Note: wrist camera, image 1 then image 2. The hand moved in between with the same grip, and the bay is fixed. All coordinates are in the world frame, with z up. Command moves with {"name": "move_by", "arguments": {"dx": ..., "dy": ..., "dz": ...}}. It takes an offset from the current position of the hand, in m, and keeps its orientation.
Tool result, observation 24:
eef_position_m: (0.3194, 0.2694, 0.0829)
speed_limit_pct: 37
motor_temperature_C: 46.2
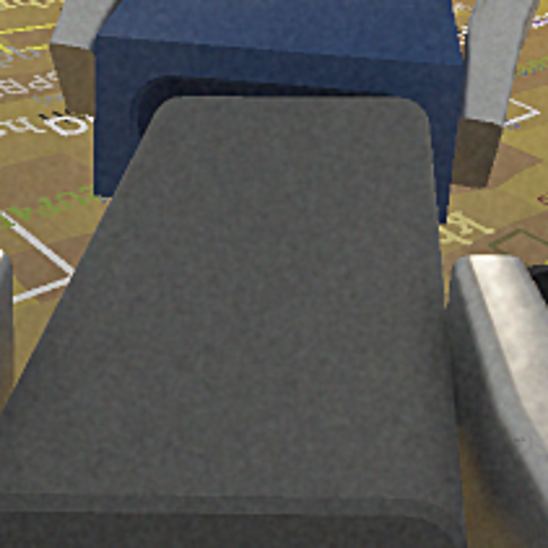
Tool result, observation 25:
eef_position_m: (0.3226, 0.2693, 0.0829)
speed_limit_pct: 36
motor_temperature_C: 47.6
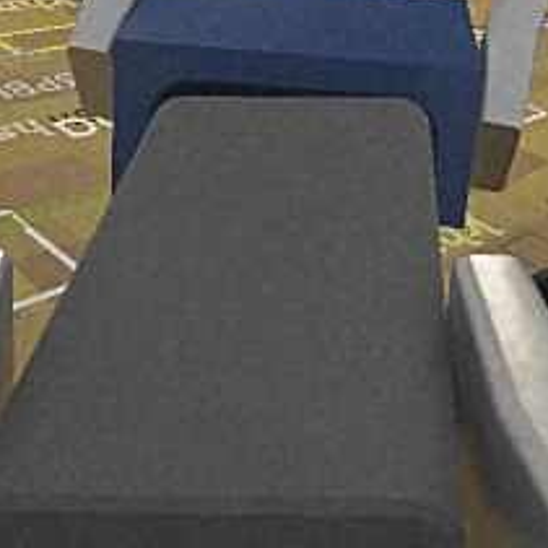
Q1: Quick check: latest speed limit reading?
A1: 36%
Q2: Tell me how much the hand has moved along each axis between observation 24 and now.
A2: (0.0032, -0.0001, 0.0000)
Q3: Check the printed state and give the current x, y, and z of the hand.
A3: (0.3226, 0.2693, 0.0829)
